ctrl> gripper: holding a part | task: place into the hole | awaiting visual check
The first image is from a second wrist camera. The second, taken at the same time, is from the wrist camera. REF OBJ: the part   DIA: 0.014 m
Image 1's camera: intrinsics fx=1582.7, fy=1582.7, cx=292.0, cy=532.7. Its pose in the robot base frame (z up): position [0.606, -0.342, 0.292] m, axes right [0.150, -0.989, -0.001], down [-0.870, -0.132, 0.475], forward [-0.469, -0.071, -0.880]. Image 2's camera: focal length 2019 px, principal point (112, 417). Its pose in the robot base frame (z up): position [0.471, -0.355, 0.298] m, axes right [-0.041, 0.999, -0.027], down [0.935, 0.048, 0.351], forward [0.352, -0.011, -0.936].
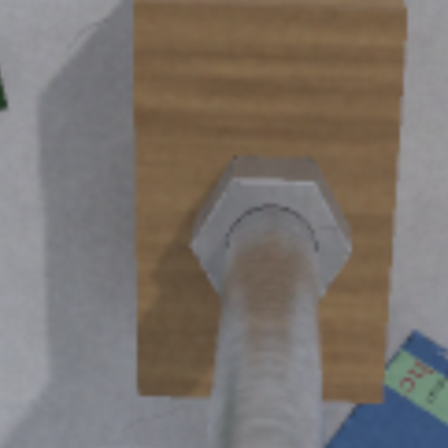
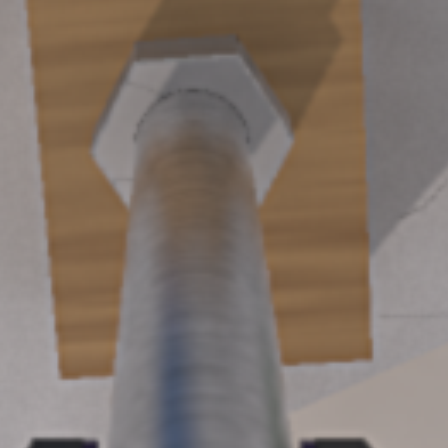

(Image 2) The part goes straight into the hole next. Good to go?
Yes. It's lined up and straight, so slide it straight in.
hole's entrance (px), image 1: (271, 250)
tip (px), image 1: (271, 250)
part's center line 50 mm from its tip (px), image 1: (267, 376)
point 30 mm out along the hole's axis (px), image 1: (268, 317)
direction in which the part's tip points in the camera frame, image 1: [0.00, -0.48, 0.88]
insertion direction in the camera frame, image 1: [0.00, -0.47, 0.88]
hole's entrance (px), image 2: (192, 146)
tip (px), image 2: (192, 146)
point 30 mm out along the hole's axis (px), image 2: (194, 208)
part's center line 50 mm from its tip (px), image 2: (195, 254)
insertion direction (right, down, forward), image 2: [0.03, -0.35, 0.94]
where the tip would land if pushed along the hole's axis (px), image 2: (192, 146)
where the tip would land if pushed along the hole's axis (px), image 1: (271, 250)
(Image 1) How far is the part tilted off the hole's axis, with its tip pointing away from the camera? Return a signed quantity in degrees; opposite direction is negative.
0
